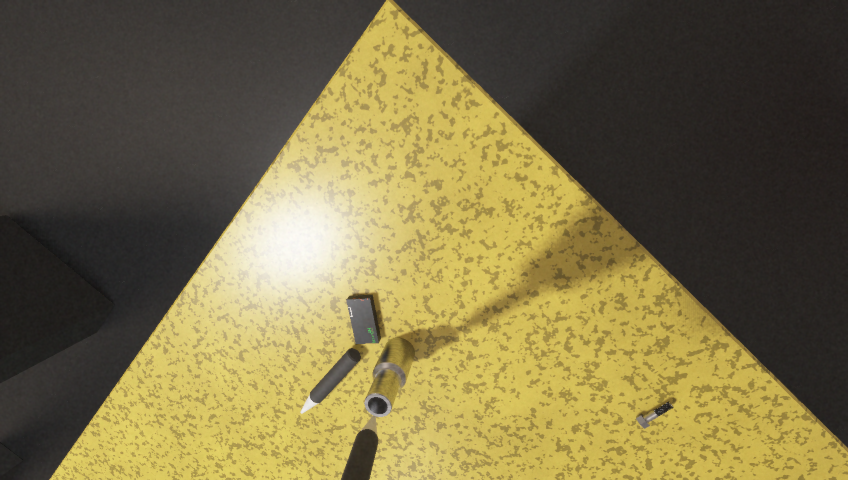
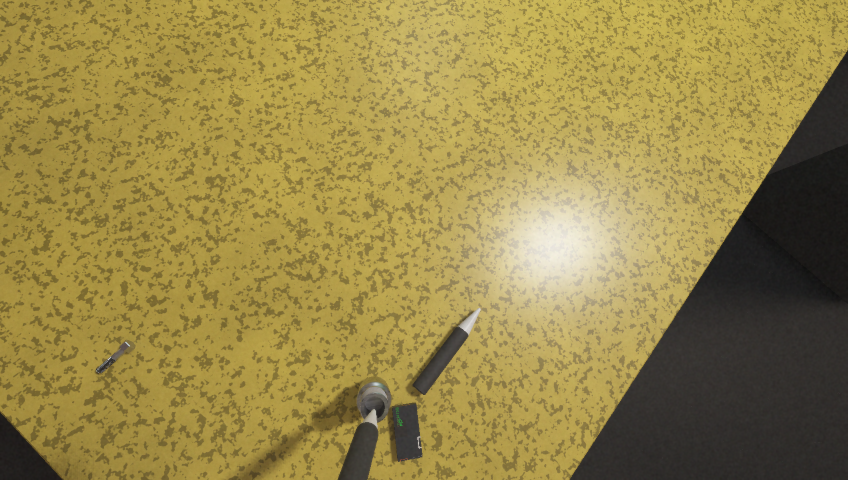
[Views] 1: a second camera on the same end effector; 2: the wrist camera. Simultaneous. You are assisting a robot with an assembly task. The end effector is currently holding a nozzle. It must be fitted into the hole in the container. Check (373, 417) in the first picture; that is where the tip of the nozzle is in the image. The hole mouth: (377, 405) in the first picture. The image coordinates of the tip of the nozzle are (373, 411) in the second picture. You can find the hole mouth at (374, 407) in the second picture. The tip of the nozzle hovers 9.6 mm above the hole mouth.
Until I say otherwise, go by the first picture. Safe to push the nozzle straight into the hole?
Not yet. Swing the nozzle's rear end 3° left and 18° farther from the camera, pivoting on its leading end. Then slide it straight in.
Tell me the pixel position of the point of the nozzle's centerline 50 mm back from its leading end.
(357, 473)
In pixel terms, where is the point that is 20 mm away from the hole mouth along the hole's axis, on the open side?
(367, 431)
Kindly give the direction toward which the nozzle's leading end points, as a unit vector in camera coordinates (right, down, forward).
[0.02, -0.03, 1.00]
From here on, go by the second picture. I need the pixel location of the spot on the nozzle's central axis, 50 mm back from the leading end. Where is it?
(357, 465)
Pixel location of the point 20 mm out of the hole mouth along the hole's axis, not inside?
(374, 414)
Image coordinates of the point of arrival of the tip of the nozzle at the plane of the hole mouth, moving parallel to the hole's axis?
(373, 407)
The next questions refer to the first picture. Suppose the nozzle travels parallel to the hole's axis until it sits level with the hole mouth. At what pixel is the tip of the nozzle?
(378, 405)
